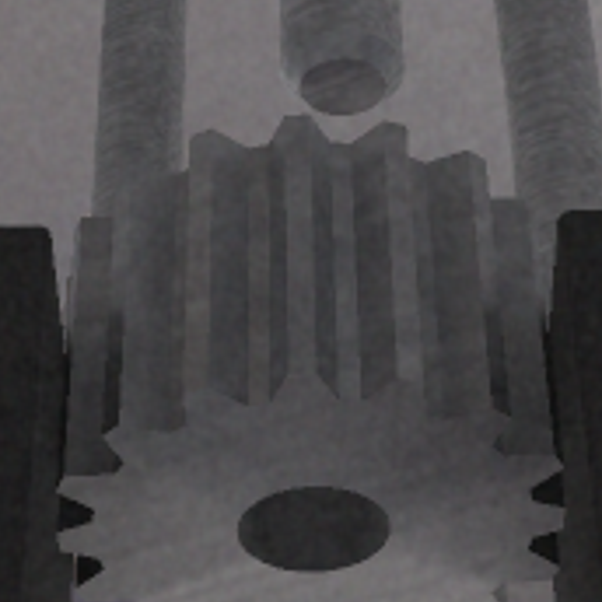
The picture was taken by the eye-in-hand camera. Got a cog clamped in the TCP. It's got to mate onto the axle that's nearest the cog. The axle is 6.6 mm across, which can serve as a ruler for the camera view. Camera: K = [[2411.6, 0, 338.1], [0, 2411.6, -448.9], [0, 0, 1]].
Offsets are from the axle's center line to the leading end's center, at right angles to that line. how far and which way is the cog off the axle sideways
2.1 mm left
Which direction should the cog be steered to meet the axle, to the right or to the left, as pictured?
It should be steered to the right.
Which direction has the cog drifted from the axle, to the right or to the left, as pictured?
It has drifted to the left.
